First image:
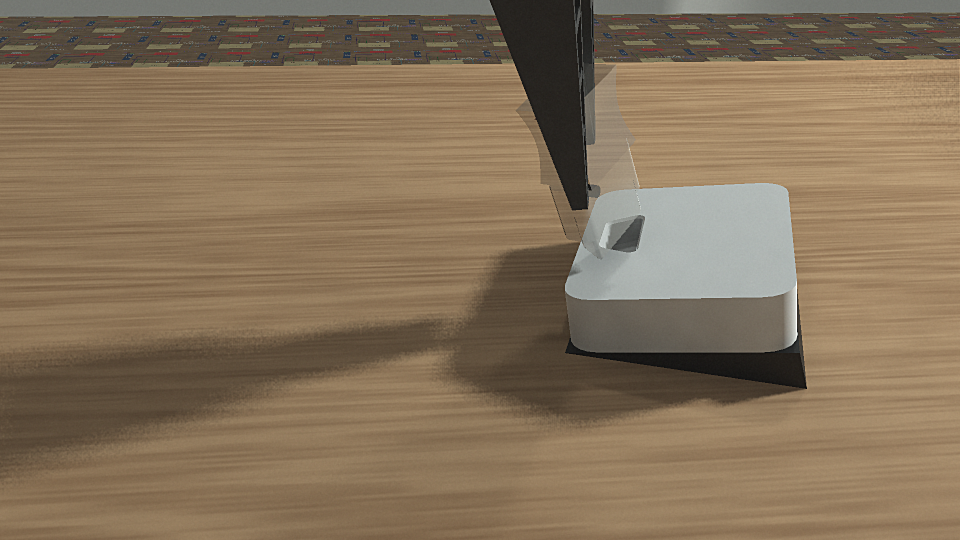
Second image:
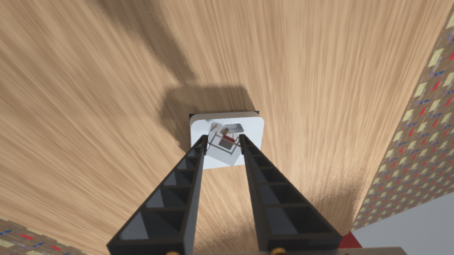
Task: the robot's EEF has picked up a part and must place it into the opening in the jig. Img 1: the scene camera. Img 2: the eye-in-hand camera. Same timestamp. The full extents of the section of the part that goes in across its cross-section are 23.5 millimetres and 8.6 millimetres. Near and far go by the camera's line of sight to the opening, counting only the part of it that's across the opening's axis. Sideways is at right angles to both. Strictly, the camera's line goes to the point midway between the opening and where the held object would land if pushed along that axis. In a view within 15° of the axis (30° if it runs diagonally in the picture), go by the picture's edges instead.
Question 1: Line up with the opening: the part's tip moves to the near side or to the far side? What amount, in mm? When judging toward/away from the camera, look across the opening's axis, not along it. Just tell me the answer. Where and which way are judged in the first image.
far side, 9.8 mm

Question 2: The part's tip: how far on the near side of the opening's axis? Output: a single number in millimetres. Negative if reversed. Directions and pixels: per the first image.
+9.8

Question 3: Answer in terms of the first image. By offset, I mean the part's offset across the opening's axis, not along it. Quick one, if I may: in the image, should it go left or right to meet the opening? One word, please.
right

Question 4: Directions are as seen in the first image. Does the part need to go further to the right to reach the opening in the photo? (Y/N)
Y

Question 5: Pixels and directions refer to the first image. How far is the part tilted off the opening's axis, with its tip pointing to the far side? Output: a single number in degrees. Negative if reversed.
+12.0

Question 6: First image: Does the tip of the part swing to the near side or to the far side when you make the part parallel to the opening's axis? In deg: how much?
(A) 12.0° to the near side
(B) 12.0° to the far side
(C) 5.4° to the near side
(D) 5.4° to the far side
A

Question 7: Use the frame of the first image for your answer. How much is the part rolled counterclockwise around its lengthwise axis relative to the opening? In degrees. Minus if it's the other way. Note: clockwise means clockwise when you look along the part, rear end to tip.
-25.6

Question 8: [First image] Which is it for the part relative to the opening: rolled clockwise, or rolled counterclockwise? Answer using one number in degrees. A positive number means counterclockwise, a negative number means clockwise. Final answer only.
-25.6

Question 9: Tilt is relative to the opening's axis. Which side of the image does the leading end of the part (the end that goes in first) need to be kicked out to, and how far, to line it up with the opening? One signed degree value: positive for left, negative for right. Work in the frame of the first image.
8.7°

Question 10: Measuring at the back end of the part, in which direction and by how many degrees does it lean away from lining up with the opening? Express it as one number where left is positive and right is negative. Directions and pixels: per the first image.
+8.7°
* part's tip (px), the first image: (609, 233)
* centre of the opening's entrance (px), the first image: (621, 233)
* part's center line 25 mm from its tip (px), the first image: (588, 160)
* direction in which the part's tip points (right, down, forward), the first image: [0.31, 0.76, 0.58]
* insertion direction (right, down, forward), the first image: [0.15, 0.89, 0.43]
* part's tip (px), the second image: (223, 129)
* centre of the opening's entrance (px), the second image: (232, 128)
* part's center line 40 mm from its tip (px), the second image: (224, 147)
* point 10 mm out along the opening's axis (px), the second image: (235, 133)
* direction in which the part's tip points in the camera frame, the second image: [-0.03, -0.33, 0.94]
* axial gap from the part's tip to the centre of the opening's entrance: 4.8 mm
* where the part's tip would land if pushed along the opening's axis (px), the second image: (222, 127)
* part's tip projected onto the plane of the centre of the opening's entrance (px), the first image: (611, 248)

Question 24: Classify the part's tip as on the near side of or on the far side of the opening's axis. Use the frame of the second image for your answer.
near side

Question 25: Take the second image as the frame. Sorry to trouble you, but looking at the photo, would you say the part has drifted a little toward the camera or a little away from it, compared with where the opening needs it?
toward
